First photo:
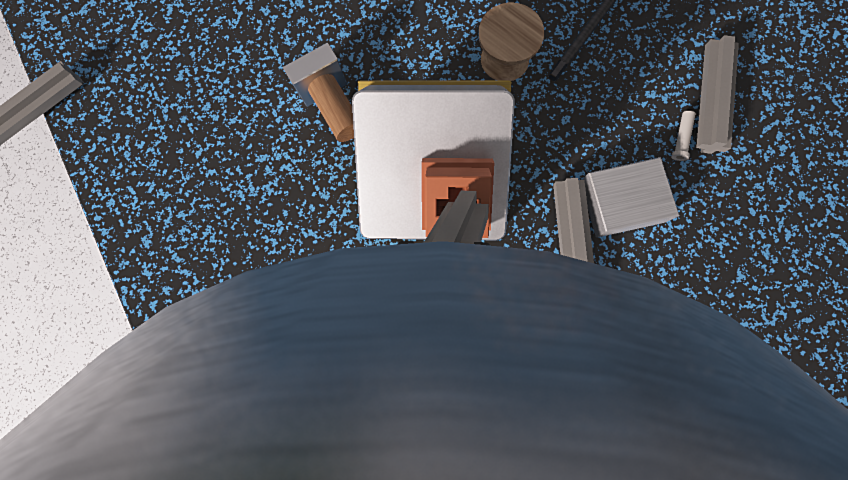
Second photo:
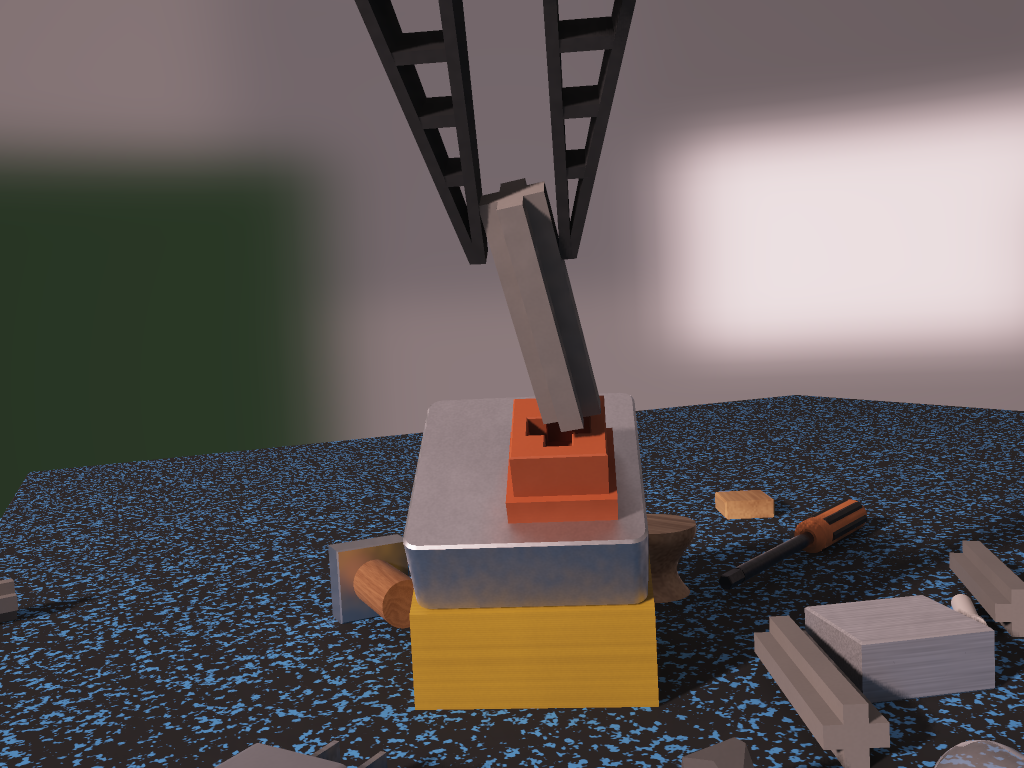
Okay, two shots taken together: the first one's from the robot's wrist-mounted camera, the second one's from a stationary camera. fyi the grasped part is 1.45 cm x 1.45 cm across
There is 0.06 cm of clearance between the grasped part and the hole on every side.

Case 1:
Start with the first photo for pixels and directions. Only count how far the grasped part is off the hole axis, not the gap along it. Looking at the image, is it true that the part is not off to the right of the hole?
No
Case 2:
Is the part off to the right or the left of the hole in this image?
The right
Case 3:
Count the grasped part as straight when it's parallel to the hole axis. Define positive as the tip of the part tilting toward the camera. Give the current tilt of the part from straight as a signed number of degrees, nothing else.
-3
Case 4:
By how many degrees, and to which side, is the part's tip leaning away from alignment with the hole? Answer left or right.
9 degrees, right
